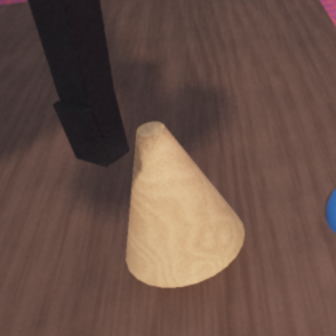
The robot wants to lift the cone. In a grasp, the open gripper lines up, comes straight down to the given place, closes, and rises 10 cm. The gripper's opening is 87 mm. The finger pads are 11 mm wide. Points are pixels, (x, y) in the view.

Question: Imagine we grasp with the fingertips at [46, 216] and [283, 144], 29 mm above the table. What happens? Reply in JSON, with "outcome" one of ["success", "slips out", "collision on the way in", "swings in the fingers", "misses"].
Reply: {"outcome": "success"}
